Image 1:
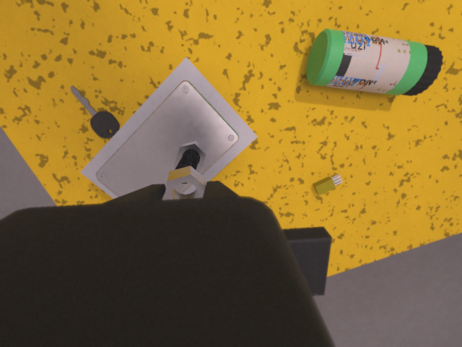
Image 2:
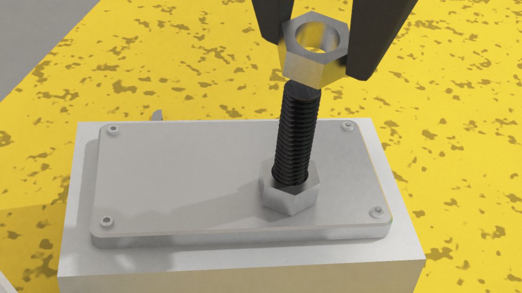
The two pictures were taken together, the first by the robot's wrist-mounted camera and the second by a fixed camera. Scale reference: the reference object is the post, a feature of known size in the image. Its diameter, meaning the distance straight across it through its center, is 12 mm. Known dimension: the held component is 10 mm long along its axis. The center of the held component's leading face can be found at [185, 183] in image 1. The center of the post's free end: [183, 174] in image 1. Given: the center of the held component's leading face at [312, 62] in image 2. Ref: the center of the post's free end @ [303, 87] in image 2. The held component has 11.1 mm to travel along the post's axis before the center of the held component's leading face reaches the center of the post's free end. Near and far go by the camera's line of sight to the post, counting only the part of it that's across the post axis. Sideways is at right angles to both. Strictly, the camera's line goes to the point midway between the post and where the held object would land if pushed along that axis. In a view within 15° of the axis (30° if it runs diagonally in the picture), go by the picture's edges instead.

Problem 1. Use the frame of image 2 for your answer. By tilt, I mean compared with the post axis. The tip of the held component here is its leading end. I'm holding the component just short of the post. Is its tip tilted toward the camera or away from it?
Away from the camera.
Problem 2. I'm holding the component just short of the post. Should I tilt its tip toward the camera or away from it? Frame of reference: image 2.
Toward the camera.
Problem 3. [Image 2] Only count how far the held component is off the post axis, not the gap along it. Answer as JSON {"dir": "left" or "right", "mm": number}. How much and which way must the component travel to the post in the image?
{"dir": "left", "mm": 1.5}
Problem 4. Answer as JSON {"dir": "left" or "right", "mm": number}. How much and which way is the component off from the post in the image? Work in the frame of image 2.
{"dir": "right", "mm": 1.5}
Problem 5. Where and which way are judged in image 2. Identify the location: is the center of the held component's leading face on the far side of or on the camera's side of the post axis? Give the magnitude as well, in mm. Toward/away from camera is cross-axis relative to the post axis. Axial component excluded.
2.4 mm to the camera's side
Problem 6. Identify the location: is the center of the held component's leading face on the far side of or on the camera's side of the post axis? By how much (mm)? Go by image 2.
2.4 mm to the camera's side
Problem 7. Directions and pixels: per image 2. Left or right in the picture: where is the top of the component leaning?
Right
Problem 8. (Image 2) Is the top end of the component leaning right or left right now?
Right
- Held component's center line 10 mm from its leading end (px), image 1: [185, 193]
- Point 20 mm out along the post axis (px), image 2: [311, 31]
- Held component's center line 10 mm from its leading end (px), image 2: [317, 37]
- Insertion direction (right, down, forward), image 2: [-0.08, 0.75, 0.66]
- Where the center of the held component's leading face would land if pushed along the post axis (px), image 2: [307, 92]
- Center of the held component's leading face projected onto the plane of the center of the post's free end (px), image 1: [188, 176]
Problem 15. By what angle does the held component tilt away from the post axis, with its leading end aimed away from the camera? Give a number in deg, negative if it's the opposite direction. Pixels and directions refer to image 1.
-5
